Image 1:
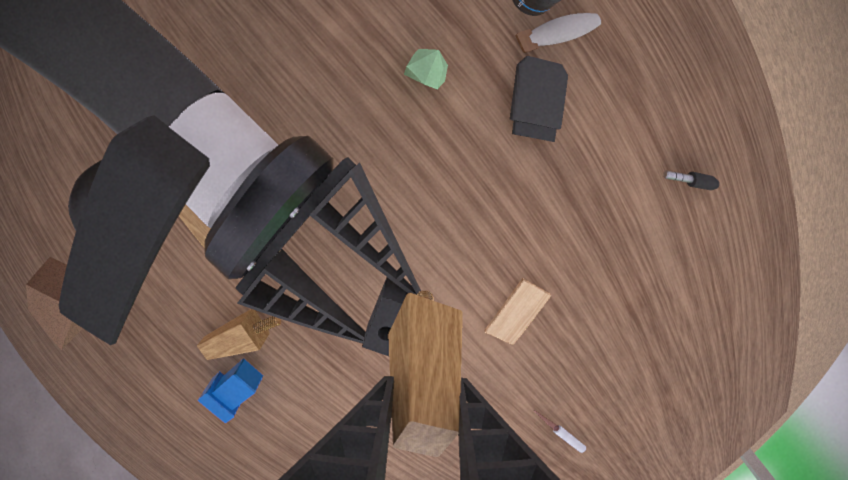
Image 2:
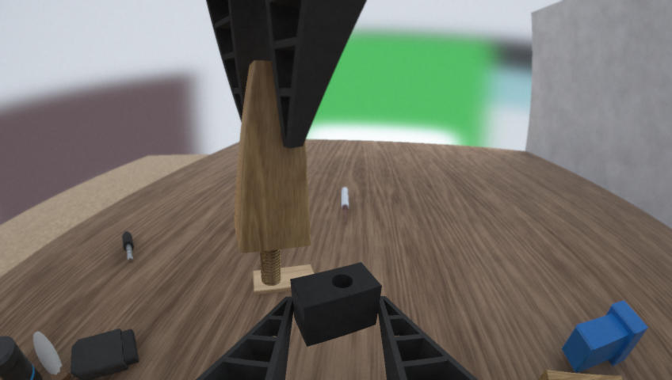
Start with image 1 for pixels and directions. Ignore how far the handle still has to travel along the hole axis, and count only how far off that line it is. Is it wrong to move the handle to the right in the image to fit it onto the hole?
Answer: Yes
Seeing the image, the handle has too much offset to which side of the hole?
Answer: The right
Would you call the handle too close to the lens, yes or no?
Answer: Yes
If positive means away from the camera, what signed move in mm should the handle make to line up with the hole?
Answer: +22.5 mm
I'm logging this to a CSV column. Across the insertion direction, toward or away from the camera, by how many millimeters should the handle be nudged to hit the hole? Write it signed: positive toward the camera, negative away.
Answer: -22.5
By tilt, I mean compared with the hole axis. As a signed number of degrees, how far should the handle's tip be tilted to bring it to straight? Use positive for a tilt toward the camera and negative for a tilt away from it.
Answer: -5.1°
